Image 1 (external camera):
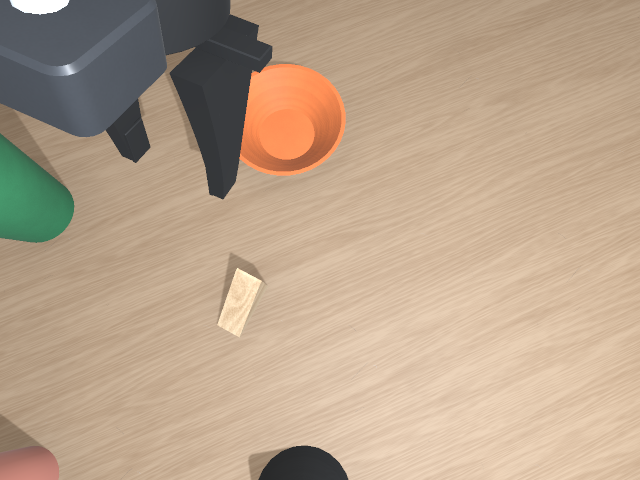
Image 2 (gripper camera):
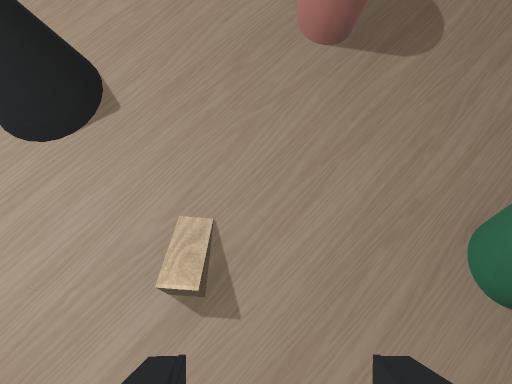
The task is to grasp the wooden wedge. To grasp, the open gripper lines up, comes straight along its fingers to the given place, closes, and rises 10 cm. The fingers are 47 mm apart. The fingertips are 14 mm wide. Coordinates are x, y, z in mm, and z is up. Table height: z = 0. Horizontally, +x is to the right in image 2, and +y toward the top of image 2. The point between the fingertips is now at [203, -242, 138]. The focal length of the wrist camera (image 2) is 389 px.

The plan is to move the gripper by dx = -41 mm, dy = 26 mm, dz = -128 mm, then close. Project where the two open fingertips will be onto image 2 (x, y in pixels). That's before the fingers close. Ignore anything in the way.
[145, 305] and [227, 306]

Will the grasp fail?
Yes.
